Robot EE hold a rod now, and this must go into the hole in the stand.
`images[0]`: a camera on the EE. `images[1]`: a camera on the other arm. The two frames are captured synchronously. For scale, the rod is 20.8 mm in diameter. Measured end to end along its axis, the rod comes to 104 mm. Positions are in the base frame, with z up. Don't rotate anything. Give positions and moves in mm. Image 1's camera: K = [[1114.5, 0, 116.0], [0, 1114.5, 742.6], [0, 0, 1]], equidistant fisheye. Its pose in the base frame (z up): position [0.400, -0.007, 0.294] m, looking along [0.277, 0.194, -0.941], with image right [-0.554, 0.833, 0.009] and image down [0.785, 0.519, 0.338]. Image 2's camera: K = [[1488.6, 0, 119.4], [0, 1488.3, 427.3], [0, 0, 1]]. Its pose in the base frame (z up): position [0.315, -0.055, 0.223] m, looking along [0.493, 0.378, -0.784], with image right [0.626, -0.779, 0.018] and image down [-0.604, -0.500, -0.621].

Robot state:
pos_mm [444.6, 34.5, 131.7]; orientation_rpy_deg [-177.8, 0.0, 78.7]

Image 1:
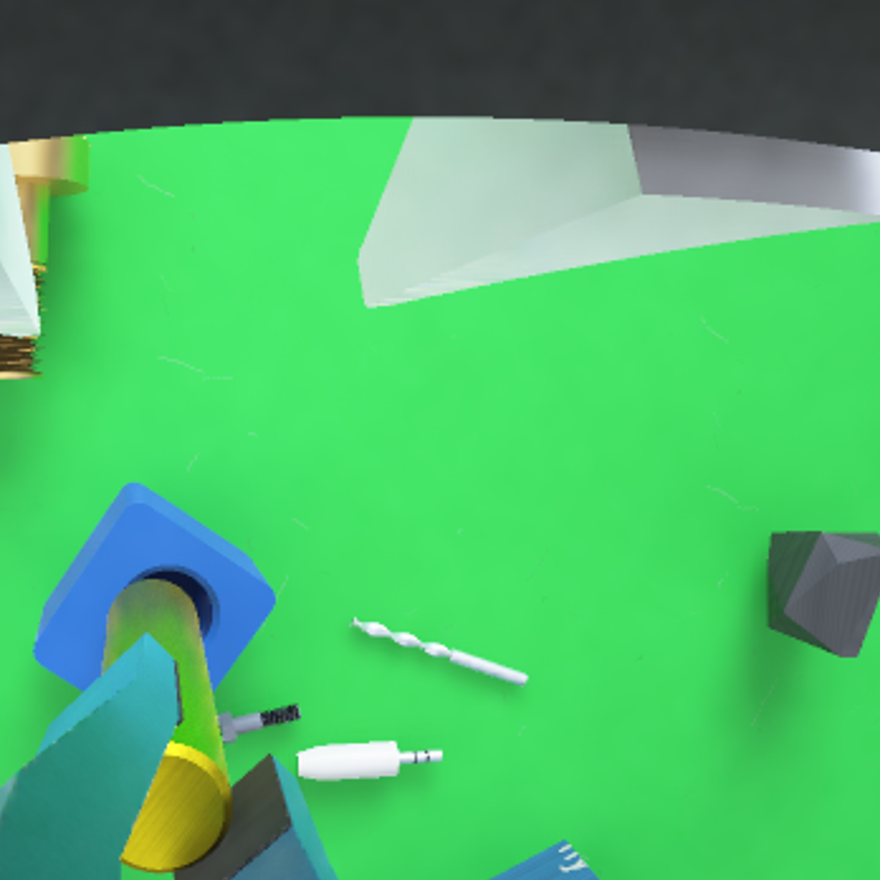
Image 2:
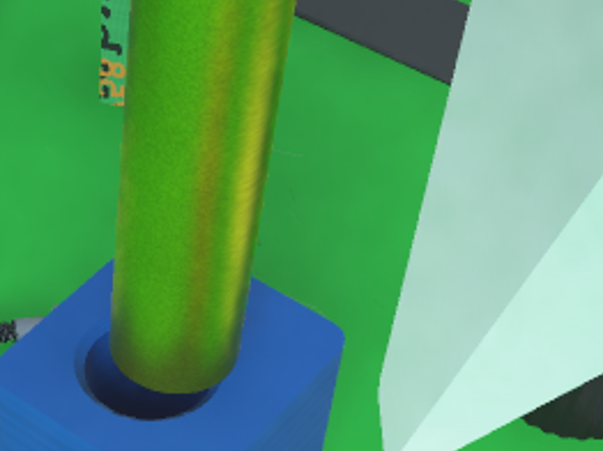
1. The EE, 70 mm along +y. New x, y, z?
[444.6, 104.5, 131.7]
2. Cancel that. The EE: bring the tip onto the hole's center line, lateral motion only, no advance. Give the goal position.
[441.9, 37.2, 131.7]
